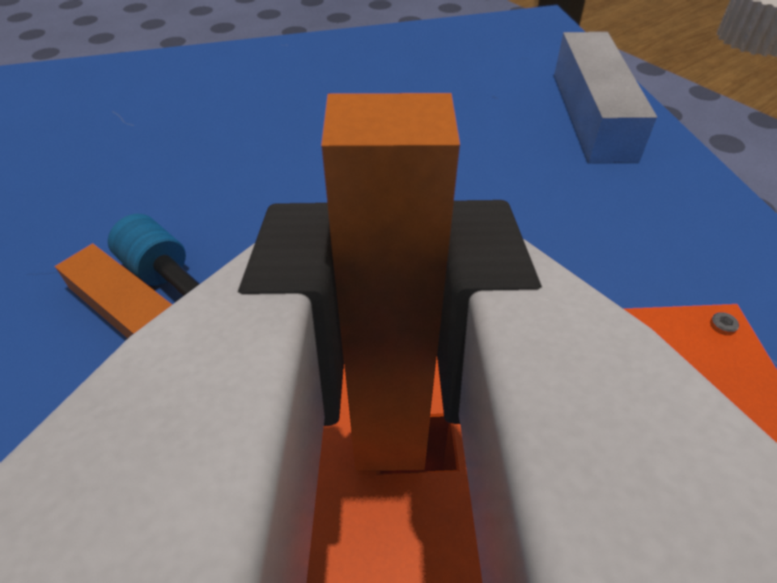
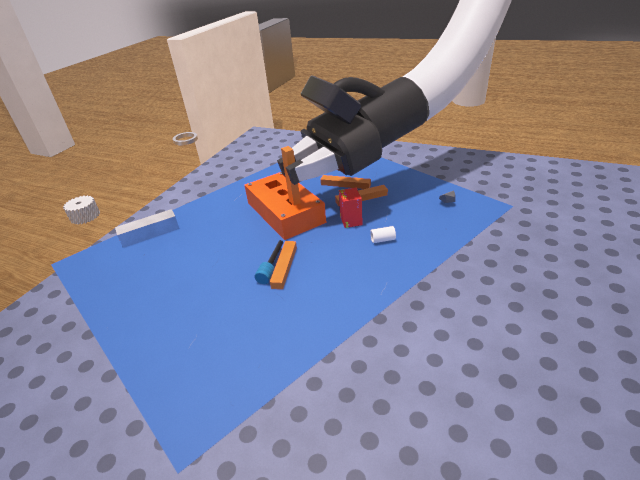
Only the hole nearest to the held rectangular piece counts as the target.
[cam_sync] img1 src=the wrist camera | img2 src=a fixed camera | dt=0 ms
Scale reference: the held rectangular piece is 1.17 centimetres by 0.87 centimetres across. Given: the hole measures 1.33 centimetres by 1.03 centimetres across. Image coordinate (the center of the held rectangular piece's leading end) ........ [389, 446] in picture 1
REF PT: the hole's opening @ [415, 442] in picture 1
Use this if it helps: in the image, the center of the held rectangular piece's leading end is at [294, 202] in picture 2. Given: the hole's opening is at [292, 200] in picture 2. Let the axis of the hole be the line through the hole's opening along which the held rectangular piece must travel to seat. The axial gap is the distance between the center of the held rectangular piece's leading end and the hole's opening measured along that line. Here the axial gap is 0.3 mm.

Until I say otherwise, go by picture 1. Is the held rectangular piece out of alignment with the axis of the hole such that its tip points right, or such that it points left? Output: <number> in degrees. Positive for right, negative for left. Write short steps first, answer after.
Tip at [389, 446]
50 mm back along its center line: [389, 231]
If it were straight, that would be at [383, 233]
The difference has a component of 6.1 px right
At about 9.3 px/mm, that's 6.1 / 9.3 = 0.7 mm
Its tail end leans asin(0.7 / 50) = 1° that way, so its tip points left
=> -1
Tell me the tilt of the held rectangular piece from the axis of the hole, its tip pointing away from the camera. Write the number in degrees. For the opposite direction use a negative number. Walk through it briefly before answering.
If it were straight, the held rectangular piece would be seen about 26° from end-on
It's seen about 26° from end-on
Its tail end leans 26 - 26 = 0°
=> 0
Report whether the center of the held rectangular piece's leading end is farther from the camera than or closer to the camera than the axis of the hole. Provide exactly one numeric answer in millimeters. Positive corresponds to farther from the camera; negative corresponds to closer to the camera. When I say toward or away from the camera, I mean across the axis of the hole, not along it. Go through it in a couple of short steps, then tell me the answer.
Picture 1: tip at [389, 446], hole at [415, 442]
Picture 2: tip at [294, 202], hole at [292, 200]
Let g be the gap along the axis, d the offset away from picture 1's camera, and s the offset to the right in picture 1
s ≈ -4.5 mm
In picture 1 it looks -0.9 mm out along the axis: 0.45 g + 0.89 d + 0.04 s = -0.9
In picture 2 it looks -1.8 mm out along the axis: 0.86 g - 0.18 d + 0.48 s = -1.8
Solving: g = 0.2 mm, d = -0.9 mm
=> -0.9
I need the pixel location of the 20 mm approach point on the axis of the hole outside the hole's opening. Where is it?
[418, 380]
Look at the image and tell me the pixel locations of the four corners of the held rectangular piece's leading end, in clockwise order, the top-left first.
[356, 424], [421, 423], [424, 469], [355, 470]
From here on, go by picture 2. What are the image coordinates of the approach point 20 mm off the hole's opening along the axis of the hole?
[290, 185]
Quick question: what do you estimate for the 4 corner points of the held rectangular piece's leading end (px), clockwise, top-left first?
[289, 201], [296, 198], [300, 203], [293, 205]
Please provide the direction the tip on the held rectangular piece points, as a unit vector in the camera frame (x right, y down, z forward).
[0.09, 0.80, 0.59]
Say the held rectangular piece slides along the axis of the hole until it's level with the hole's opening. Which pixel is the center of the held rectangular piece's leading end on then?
[295, 202]
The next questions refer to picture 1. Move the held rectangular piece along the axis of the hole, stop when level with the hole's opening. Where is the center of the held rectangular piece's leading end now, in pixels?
[389, 447]
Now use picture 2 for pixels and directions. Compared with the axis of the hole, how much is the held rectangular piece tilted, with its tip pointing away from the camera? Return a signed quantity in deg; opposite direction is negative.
-1
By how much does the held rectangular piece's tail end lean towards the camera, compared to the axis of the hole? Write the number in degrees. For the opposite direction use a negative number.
-1
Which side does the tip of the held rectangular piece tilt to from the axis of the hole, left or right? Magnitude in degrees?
1° right
